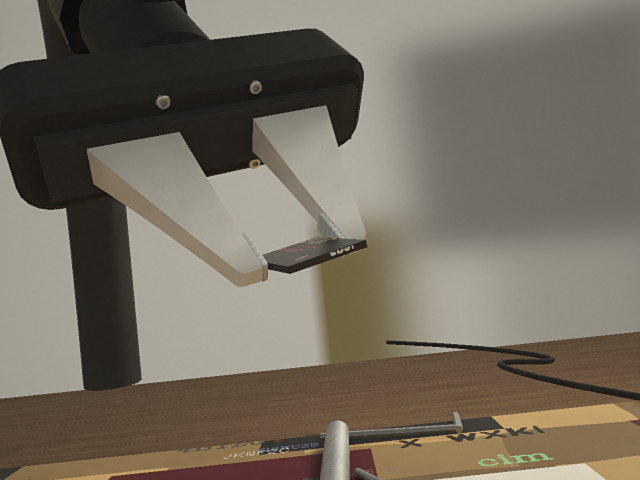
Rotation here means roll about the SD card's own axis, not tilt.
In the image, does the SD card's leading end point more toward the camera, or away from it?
Toward
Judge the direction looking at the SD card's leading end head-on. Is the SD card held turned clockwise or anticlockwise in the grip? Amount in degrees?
Anticlockwise, 2°
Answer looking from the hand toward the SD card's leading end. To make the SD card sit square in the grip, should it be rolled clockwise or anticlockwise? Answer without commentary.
Anticlockwise
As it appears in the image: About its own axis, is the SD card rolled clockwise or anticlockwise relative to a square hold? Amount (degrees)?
Anticlockwise, 2°
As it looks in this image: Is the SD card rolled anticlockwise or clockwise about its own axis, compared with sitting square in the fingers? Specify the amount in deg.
Anticlockwise, 2°
